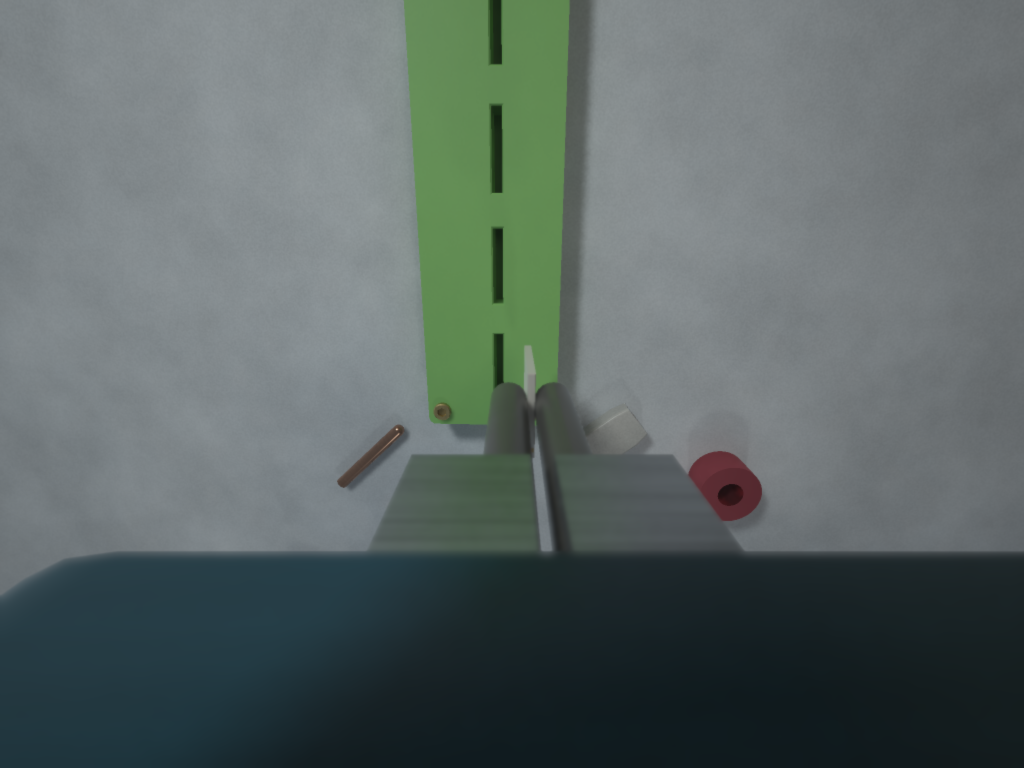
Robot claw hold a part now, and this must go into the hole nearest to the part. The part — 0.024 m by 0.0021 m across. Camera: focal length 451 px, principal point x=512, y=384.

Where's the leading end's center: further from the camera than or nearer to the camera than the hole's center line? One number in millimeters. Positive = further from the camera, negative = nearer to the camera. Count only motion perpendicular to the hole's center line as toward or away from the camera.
-2.7
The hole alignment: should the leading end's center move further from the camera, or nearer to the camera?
further
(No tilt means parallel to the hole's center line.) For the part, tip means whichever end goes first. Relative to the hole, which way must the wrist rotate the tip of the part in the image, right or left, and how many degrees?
Right, 2 degrees
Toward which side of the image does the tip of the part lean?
Left
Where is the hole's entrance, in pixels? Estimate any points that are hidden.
x=498, y=368
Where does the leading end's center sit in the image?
x=527, y=380
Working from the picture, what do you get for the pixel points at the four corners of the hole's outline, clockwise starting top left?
x=493, y=334, x=503, y=334, x=503, y=400, x=494, y=400
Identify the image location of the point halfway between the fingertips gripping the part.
x=530, y=403
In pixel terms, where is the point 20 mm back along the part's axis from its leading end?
x=529, y=401
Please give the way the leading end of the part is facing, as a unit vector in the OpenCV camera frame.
[0.00, -0.31, 0.95]
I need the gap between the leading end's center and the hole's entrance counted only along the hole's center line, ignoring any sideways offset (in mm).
18.8
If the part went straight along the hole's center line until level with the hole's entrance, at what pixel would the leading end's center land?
x=527, y=365
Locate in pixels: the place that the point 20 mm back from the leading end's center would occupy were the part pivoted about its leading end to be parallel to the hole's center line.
x=526, y=401
